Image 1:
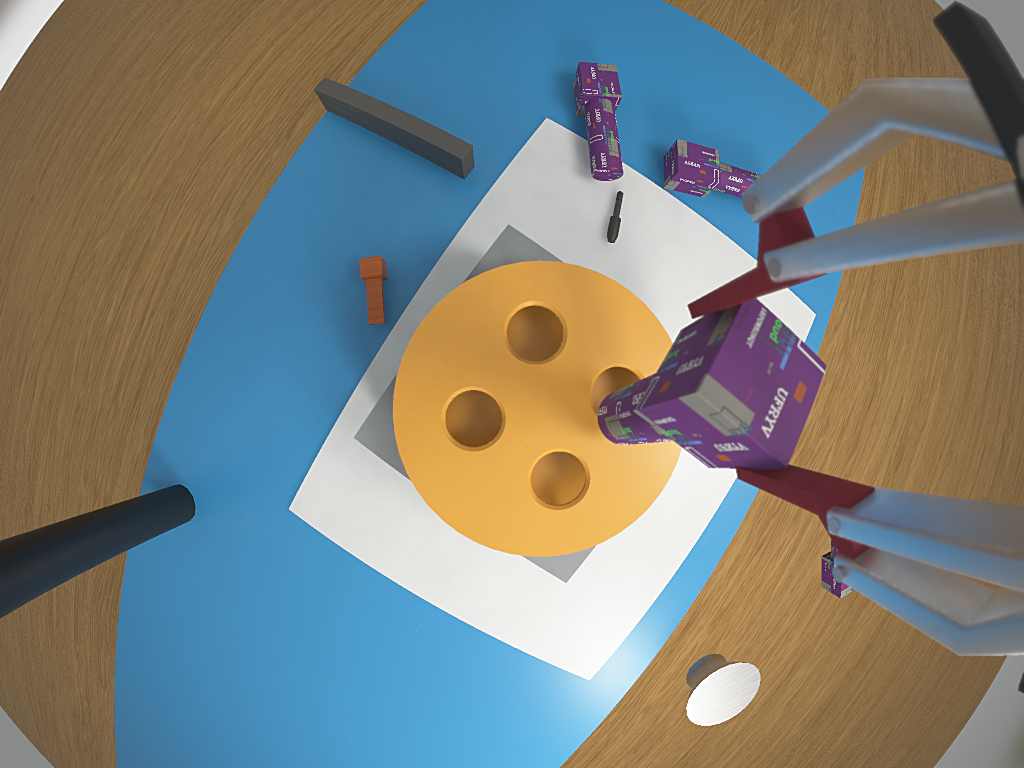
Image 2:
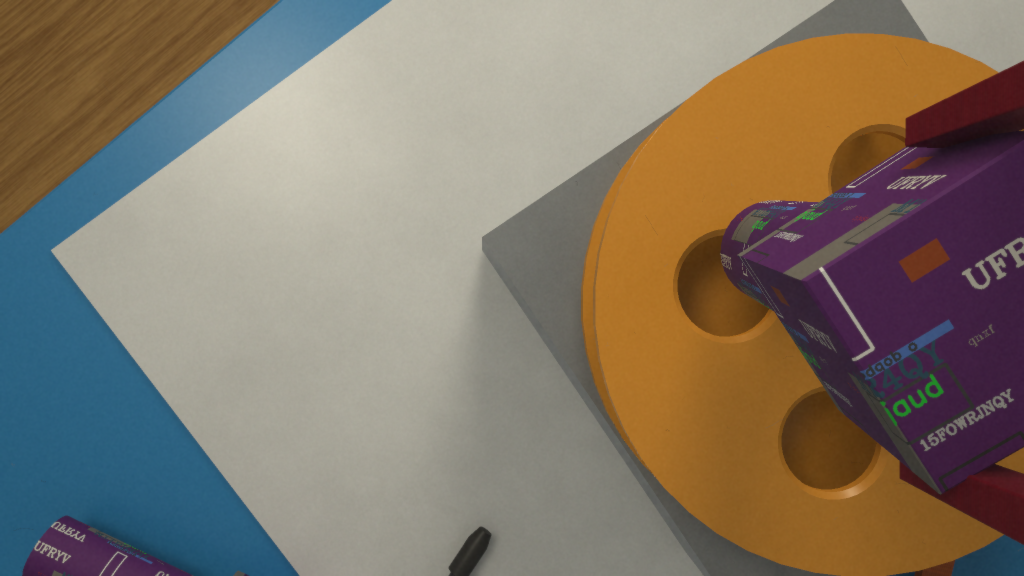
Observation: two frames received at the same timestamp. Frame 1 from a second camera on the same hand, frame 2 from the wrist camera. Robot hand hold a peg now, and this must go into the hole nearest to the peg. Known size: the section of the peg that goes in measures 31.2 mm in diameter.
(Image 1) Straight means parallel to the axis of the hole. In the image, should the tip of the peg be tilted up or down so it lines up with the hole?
up

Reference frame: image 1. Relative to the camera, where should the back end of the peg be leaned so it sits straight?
Toward the camera

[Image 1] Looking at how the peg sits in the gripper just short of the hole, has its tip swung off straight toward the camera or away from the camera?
Its tip has swung 2° toward the camera.

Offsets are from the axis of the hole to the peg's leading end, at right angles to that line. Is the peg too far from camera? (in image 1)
No

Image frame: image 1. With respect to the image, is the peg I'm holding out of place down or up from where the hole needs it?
down

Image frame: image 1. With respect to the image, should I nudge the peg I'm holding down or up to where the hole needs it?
up
